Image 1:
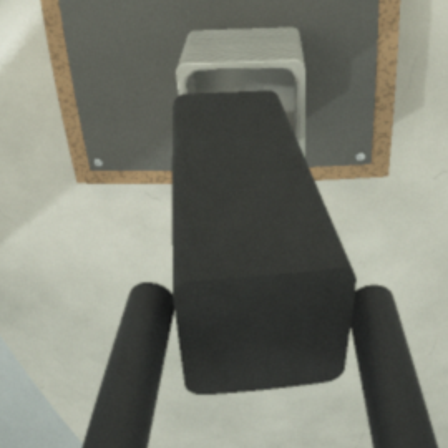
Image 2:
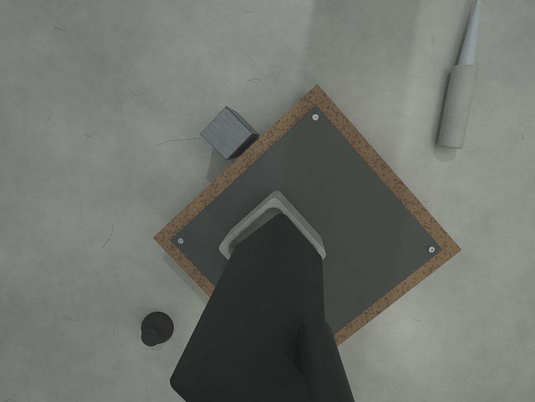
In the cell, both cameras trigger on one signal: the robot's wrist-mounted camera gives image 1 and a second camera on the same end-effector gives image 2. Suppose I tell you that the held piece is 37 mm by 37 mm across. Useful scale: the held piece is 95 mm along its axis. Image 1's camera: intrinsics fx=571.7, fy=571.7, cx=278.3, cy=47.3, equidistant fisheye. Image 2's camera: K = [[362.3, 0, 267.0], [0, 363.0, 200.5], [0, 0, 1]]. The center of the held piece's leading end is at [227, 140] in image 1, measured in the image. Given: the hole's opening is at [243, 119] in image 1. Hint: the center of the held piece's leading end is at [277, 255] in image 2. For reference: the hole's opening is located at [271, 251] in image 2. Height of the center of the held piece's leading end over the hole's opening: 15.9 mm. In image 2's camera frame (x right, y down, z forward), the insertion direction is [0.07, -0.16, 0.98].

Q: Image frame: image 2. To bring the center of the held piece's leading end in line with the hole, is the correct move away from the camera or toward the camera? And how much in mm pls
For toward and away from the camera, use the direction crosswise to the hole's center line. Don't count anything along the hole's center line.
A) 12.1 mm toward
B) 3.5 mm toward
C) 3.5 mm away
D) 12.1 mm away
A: C
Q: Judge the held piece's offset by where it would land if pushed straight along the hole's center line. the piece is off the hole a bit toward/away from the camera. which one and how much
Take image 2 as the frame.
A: toward, 3.5 mm
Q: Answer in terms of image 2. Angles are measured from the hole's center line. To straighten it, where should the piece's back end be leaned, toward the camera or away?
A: It should be leaned toward the camera.
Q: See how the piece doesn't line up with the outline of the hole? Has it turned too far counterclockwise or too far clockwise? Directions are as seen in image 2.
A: clockwise
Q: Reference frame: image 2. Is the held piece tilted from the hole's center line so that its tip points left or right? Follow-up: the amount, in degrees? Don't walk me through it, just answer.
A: Right, 2°
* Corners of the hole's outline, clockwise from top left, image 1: [184, 71], [296, 68], [297, 162], [194, 165]
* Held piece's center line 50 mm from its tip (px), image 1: [242, 221]
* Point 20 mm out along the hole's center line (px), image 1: [241, 147]
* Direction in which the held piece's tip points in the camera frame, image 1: [-0.16, -0.31, 0.94]
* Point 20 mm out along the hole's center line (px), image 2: [269, 262]
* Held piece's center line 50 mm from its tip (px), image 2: [266, 307]
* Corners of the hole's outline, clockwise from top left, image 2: [223, 248], [274, 203], [320, 254], [269, 297]
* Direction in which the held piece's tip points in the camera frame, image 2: [0.12, -0.30, 0.95]
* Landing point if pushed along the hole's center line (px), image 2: [278, 246]
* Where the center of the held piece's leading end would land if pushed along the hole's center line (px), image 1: [229, 118]
